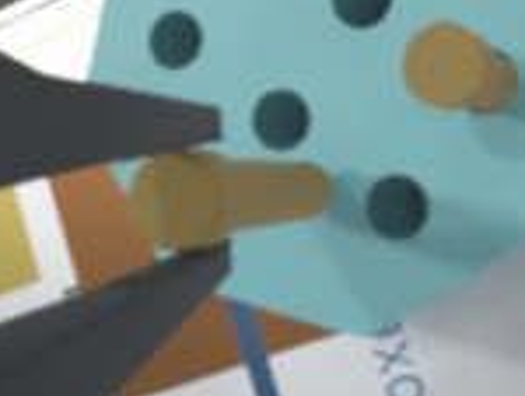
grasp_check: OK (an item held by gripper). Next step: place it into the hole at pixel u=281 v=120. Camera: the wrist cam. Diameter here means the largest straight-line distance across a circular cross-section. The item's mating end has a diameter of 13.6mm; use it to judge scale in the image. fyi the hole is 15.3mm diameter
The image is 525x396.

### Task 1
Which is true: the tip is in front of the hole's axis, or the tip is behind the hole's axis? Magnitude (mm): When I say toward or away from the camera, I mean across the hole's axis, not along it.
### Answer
In front, 10 mm

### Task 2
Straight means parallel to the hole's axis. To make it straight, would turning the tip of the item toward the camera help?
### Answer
Yes

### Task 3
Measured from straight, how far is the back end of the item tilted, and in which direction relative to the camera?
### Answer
5°, toward the camera

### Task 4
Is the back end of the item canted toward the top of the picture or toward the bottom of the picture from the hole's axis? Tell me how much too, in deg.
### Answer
0°
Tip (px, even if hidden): [305, 190]
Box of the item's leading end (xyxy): [286, 169, 326, 211]
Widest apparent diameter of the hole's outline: 63 px
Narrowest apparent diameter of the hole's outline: 58 px
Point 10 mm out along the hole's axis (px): [265, 118]
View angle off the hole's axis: 22°
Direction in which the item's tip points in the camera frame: [0.28, 0.07, 0.96]
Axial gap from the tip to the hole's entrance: 7 mm
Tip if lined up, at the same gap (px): [270, 118]
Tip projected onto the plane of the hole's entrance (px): [316, 189]
